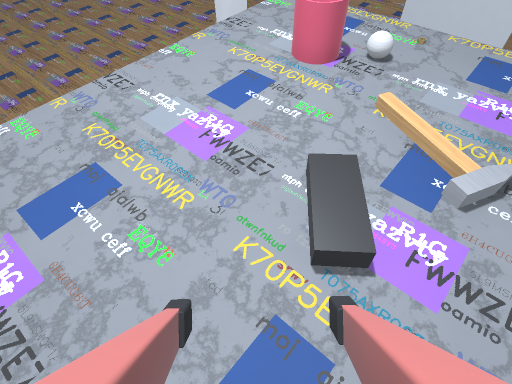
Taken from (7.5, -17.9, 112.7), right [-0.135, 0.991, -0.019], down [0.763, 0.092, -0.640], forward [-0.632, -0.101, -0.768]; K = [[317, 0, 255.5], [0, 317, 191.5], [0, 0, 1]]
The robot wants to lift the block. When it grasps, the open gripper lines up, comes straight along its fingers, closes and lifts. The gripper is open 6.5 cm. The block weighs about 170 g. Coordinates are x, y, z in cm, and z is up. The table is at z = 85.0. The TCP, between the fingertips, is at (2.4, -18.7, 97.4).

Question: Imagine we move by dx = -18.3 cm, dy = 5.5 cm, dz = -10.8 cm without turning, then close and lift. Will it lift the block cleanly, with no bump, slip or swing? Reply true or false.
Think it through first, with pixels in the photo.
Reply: Open fingertips: (302, 186) and (362, 184)
Their height above the table: 1.6 cm
Way in: clear.
The fingers overlap it by 2.2 cm from their tips.
Width at the pads: 5.4 cm
Once gripped, the pads press on it head-on.
Weight: about 170 g
Center of mass: (335, 205)
The pads can hold that.
Answer: true
